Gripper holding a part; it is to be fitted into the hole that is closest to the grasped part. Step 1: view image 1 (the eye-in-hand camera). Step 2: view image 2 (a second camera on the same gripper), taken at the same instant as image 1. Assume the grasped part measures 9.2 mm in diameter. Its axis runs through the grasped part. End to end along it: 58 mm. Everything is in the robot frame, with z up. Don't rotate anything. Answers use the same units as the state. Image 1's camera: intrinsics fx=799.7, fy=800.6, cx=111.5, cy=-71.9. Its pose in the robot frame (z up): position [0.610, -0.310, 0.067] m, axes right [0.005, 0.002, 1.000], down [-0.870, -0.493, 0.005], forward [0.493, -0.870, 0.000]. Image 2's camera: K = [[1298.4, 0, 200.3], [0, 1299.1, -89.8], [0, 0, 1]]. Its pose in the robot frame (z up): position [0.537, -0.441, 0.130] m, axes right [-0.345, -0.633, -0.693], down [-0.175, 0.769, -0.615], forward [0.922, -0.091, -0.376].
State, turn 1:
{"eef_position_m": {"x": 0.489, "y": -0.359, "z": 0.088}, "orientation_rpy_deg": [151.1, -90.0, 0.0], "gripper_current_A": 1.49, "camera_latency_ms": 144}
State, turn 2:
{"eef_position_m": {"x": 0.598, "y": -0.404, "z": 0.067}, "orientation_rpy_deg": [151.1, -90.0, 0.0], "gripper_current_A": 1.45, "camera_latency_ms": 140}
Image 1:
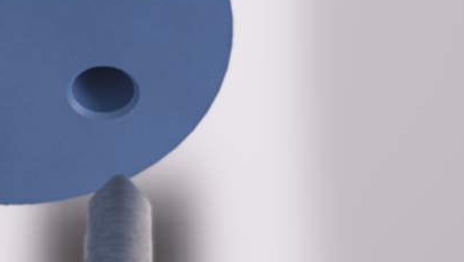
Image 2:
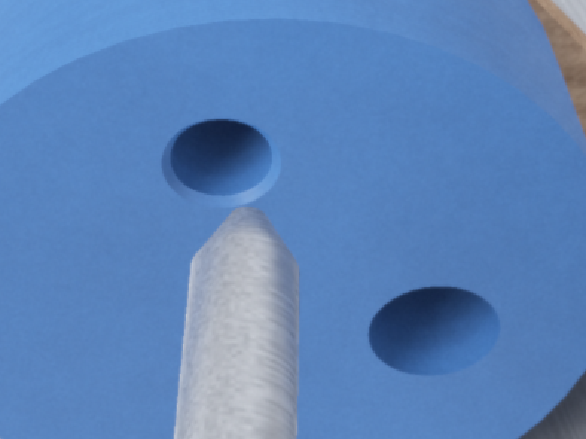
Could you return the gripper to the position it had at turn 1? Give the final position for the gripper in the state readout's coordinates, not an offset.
{"x": 0.489, "y": -0.359, "z": 0.088}
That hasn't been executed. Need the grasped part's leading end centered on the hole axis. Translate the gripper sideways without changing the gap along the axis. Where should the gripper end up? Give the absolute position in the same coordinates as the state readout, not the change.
{"x": 0.601, "y": -0.399, "z": 0.064}
